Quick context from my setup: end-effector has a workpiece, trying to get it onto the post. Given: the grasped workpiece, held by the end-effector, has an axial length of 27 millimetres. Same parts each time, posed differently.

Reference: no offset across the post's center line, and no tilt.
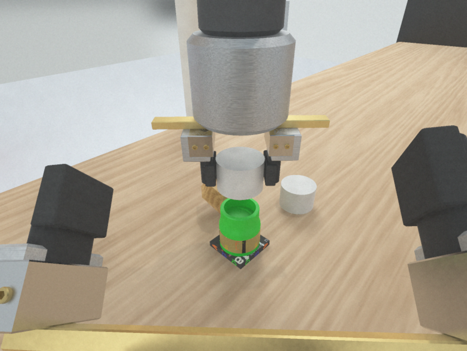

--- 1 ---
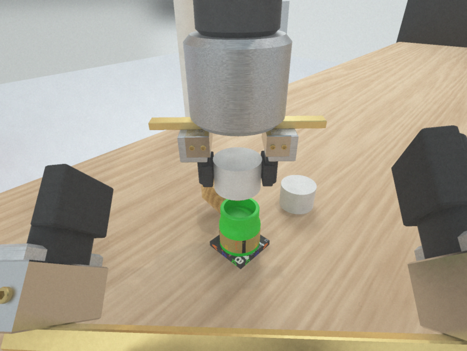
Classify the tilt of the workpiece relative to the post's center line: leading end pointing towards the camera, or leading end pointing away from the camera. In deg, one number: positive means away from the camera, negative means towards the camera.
0

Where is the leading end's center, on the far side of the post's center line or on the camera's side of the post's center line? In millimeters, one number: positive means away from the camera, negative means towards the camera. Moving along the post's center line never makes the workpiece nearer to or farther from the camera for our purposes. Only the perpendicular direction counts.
-0.2
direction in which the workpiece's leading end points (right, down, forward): [0.01, 0.84, 0.54]
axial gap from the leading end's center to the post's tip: 22.2 mm

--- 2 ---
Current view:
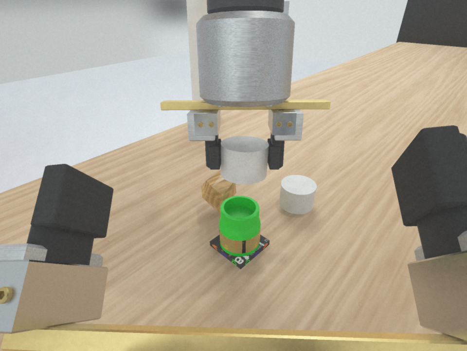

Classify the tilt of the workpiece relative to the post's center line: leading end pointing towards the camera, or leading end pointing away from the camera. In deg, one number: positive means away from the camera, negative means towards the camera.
-7

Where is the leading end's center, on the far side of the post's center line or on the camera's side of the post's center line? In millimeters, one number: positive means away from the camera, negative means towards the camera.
6.9
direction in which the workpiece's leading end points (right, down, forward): [-0.02, 0.90, 0.44]
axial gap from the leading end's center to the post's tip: 30.6 mm

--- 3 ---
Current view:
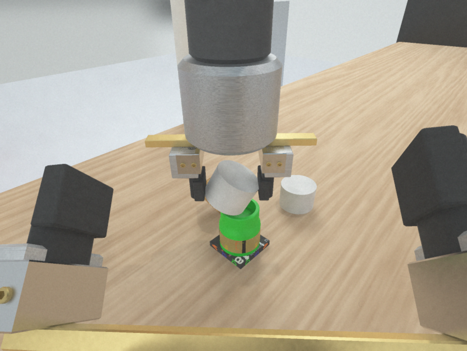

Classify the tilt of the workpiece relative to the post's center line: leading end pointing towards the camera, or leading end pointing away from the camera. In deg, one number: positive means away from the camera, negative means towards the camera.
2

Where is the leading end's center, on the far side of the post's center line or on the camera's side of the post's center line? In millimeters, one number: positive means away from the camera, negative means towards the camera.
0.0
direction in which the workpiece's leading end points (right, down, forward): [-0.45, 0.73, 0.51]
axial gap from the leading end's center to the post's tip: 9.6 mm

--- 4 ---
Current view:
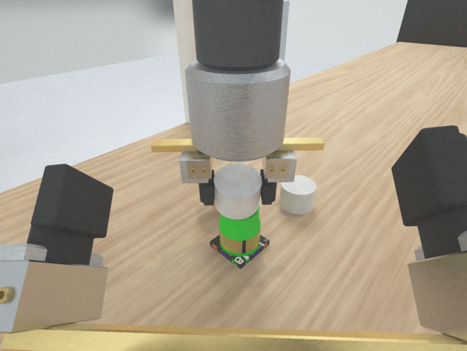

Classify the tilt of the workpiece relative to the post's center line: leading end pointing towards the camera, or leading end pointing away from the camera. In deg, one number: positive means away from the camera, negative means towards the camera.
13

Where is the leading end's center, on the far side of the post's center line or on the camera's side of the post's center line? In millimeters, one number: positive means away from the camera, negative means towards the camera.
-0.6
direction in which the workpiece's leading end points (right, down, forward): [-0.02, 0.70, 0.71]
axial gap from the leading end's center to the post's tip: 6.7 mm
